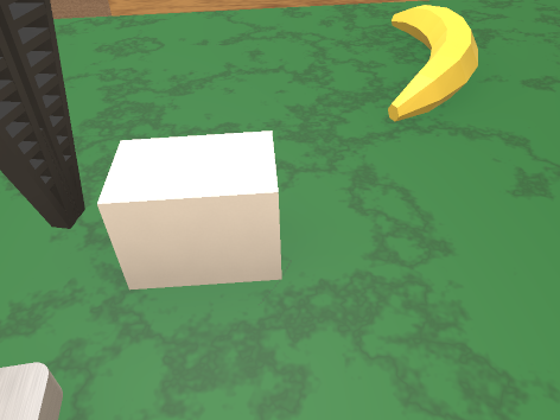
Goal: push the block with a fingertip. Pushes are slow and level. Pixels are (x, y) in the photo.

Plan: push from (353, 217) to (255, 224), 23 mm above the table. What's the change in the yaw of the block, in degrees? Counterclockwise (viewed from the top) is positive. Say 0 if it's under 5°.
-13
